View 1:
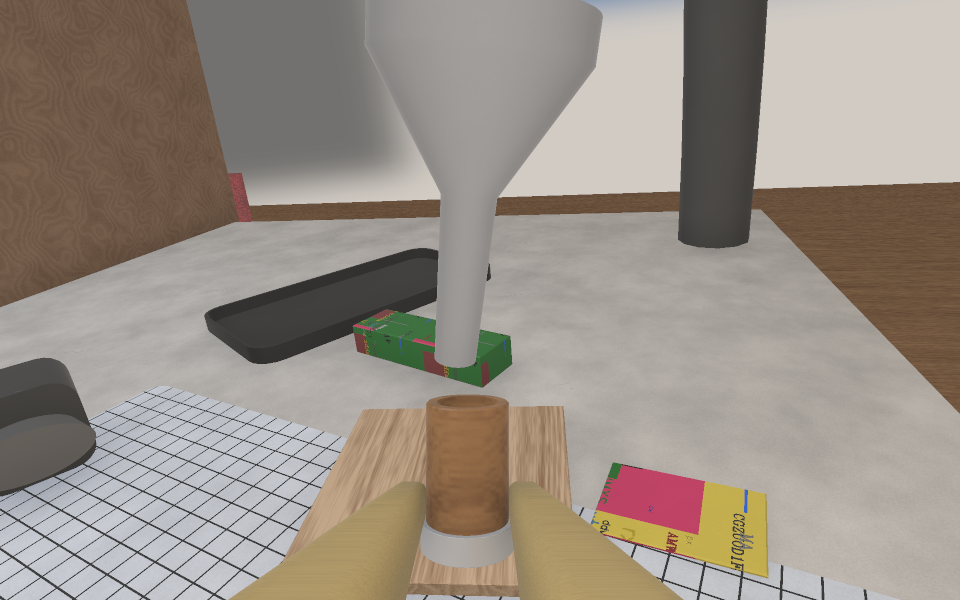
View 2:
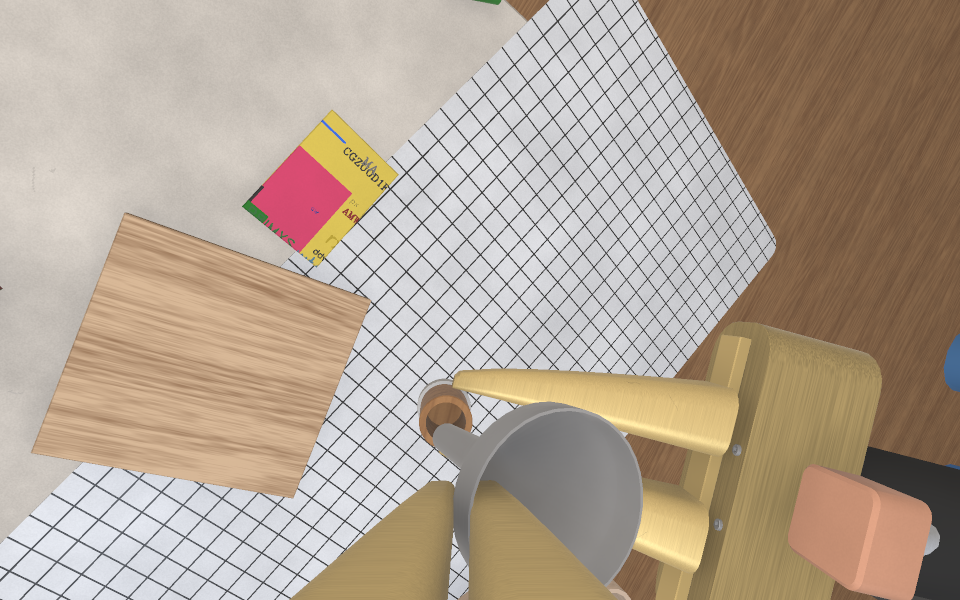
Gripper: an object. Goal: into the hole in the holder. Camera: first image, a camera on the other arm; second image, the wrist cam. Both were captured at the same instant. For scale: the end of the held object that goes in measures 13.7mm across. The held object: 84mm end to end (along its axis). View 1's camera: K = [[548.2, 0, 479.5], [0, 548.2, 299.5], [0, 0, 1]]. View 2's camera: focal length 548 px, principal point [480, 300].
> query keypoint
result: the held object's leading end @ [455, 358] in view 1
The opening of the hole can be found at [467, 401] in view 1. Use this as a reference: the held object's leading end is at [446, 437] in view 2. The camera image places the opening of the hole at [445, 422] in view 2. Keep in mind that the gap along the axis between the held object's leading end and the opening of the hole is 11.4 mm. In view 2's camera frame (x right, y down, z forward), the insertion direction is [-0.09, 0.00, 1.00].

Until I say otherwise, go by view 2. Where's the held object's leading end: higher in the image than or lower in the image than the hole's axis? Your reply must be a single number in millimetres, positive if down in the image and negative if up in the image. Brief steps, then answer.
Leading end at [446, 437], hole at [445, 422]
Gap along the axis ≈ 11.4 mm
Pushed straight in, it lands at [445, 430]
Its miss has a component of 8.1 px down in the image
Scale that way ≈ 2.44 px/mm
Offset = 8.1 / 2.44 = 3.3 mm
Answer: +3.3
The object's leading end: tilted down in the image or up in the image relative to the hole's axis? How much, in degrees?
down, 1°
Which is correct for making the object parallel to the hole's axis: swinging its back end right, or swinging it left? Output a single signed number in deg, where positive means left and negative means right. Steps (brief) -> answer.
Leading end at [446, 437]
50 mm back along its center line: [502, 473]
If it were straight, that would be at [450, 479]
The difference has a component of 52.8 px right
At about 3.3 px/mm, that's 52.8 / 3.3 = 16.0 mm
Its back end leans asin(16.0 / 50) = 19° that way, so its leading end points left
Answer: +19
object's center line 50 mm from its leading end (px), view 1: [471, 166]
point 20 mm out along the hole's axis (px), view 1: [467, 326]
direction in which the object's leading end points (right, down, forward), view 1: [-0.09, 0.95, 0.31]
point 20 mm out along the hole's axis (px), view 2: [447, 434]
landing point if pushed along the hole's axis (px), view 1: [455, 401]
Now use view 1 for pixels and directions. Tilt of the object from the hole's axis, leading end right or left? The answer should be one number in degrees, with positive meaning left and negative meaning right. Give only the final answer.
+5
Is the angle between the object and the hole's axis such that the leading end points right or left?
left
